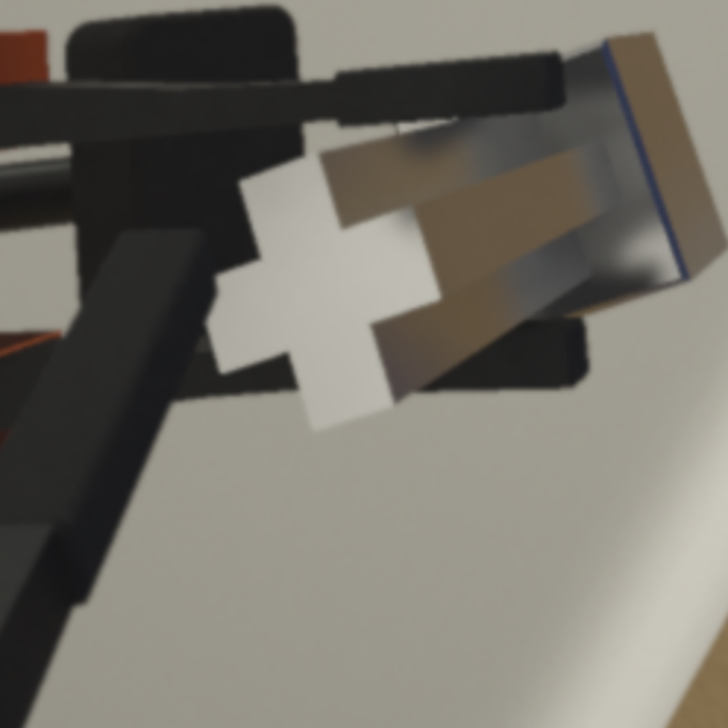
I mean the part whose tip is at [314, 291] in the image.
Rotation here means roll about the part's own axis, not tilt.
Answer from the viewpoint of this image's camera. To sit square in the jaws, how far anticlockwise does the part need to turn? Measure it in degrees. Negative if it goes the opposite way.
-15
